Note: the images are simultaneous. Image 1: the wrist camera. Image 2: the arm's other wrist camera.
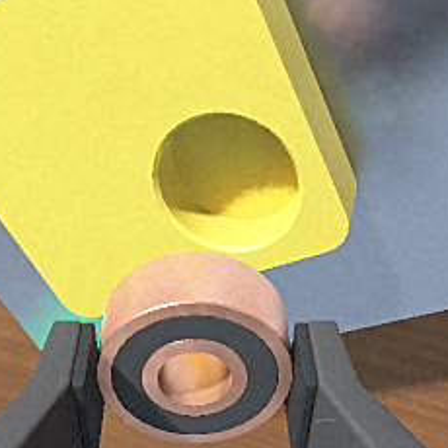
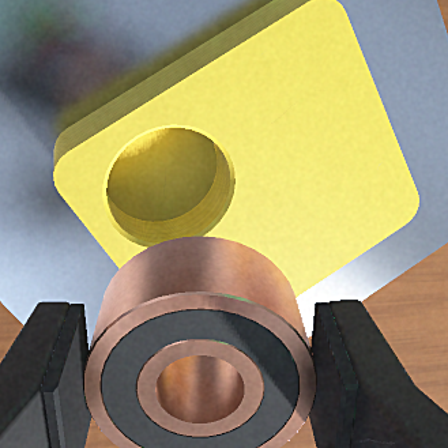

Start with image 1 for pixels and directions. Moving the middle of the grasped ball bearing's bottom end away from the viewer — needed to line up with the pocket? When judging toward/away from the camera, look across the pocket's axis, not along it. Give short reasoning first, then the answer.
Image 1: leading end at [194, 328], pocket at [225, 187]
Image 2: leading end at [199, 322], pocket at [171, 189]
Let g be the gap along the axis, d the offset away from image 1's camera, and s the offset to the right in image 1
s ≈ 6.2 mm
In image 1 it looks 27.3 mm out along the axis: 0.53 g + 0.85 d - 0.03 s = 27.3
In image 2 it looks 24.2 mm out along the axis: 0.47 g - 0.67 d - 0.57 s = 24.2
Solving: g = 55.6 mm, d = -2.4 mm
=> Yes
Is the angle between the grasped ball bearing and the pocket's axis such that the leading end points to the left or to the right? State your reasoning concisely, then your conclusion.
Leading end at [194, 328]
10 mm back along its center line: [194, 362]
If it were straight, that would be at [181, 361]
The difference has a component of 12.7 px to the right
At about 5.23 px/mm, that's 12.7 / 5.23 = 2.4 mm
Its rear end leans asin(2.4 / 10) = 14° that way, so its leading end points to the left
=> Left
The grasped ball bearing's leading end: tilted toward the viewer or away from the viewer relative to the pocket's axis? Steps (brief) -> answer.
Leading end at [194, 328]
10 mm back along its center line: [194, 362]
If it were straight, that would be at [181, 361]
The difference has a component of 3.5 px toward the viewer
At about 3.63 px/mm, that's 3.5 / 3.63 = 1.0 mm
Its rear end leans asin(1.0 / 10) = 6° that way, so its leading end points away from the viewer
=> Away
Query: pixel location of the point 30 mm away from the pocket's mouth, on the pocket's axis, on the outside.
[195, 252]
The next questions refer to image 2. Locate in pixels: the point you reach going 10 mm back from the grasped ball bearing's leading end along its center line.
[199, 365]
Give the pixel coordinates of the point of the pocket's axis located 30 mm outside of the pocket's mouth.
[198, 243]
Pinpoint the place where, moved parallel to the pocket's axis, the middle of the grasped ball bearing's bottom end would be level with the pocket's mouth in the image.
[148, 192]
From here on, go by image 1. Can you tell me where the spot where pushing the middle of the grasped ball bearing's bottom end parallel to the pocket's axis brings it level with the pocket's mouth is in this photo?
[250, 190]
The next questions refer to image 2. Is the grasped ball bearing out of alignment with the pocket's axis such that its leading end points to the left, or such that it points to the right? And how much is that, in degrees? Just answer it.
Right, 14 deg
